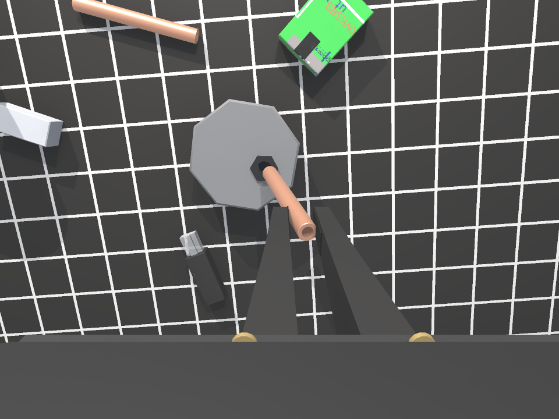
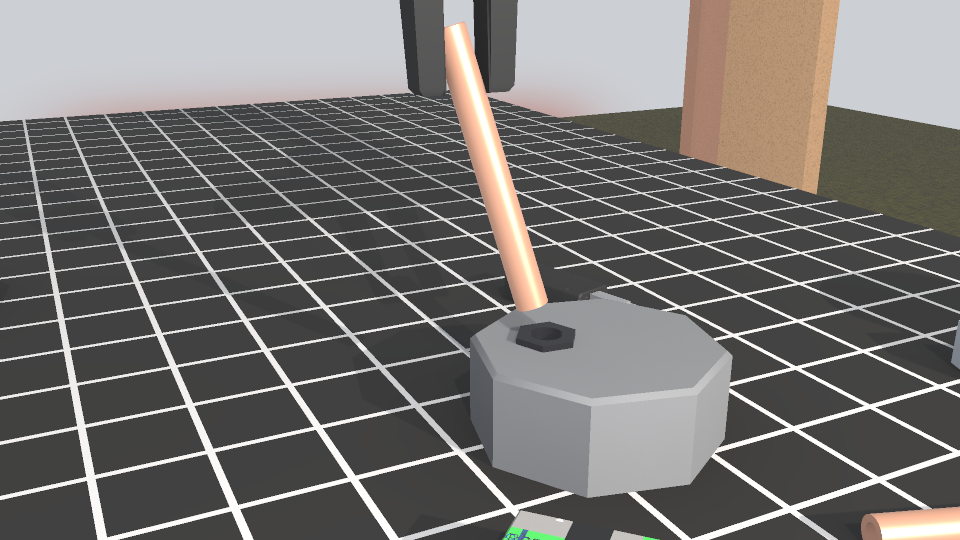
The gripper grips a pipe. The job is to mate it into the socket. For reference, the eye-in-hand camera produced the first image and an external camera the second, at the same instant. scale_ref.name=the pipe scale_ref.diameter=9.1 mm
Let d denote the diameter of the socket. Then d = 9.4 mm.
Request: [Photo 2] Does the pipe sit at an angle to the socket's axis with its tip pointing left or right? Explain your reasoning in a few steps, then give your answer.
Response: Tip at (532, 305)
50 mm back along its center line: (479, 131)
If it were straight, that would be at (535, 125)
The difference has a component of 56.4 px left
At about 3.81 px/mm, that's 56.4 / 3.81 = 14.8 mm
Its tail end leans asin(14.8 / 50) = 17° that way, so its tip points right
Answer: right
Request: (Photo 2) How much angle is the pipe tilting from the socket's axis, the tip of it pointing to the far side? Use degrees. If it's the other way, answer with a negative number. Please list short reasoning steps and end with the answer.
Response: If it were straight, the pipe would be seen about 69° from end-on
It's seen about 74° from end-on
Its tail end leans 74 - 69 = 5° to the far side, so its tip points to the near side
Answer: -5
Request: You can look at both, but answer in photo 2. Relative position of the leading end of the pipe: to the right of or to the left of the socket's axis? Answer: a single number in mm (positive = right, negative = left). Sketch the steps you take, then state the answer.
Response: Tip at (532, 305), socket at (546, 333)
Gap along the axis ≈ 8.5 mm
Pushed straight in, it lands at (531, 333)
Its miss has a component of 14.5 px left
Scale that way ≈ 3.58 px/mm
Offset = 14.5 / 3.58 = 4.1 mm
Answer: -4.1
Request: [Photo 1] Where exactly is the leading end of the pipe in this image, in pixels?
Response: (269, 173)
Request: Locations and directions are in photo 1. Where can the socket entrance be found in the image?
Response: (264, 168)
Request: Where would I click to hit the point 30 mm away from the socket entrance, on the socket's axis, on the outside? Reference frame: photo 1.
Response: (262, 175)
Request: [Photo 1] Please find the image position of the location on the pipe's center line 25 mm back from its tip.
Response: (279, 188)
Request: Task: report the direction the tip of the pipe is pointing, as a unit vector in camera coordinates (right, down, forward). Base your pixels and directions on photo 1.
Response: [-0.23, -0.43, 0.87]
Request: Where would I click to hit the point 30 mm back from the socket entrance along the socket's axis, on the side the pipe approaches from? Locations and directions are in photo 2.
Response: (548, 230)
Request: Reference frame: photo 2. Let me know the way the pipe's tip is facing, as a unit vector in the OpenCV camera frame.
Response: [0.29, 0.93, 0.22]
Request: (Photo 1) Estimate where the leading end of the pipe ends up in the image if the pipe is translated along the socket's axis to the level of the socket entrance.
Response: (270, 171)
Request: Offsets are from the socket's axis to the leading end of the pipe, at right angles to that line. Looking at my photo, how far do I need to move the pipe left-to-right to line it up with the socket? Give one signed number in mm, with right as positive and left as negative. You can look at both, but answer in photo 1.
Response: -3.7 mm
